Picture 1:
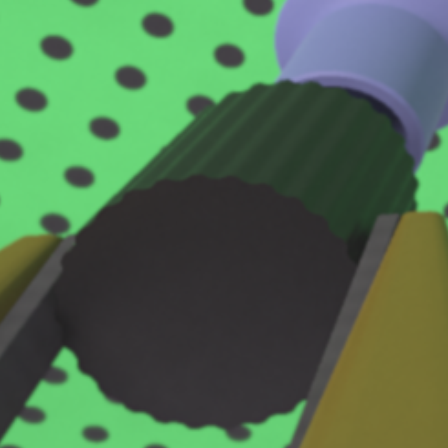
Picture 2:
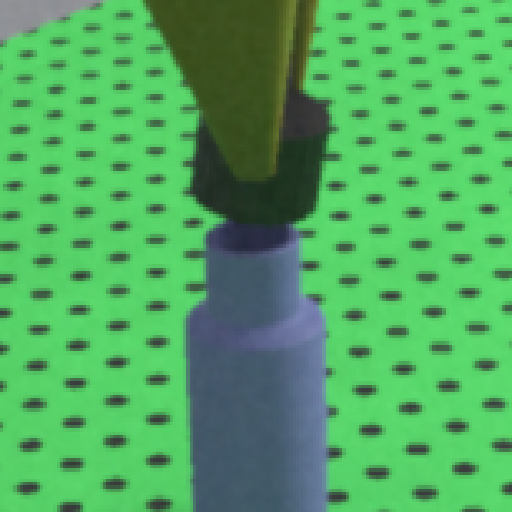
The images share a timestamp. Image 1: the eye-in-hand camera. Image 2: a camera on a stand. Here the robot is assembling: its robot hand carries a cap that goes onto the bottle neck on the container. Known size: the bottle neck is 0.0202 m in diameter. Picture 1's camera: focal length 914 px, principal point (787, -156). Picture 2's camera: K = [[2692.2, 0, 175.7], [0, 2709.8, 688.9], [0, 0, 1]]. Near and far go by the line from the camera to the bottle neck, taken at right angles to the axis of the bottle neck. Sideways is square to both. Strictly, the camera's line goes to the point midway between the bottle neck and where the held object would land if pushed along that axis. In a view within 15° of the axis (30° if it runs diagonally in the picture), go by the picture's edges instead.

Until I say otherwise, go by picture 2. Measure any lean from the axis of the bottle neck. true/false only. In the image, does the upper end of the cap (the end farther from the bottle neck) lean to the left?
false

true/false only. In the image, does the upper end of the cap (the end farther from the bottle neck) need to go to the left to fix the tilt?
true

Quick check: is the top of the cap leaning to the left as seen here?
No.

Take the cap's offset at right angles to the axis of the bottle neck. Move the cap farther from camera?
No

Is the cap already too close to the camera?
No

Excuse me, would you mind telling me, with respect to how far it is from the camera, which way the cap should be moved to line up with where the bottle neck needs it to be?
Nearer the camera

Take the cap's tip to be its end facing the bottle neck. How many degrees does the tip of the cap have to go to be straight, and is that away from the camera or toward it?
3°, toward the camera
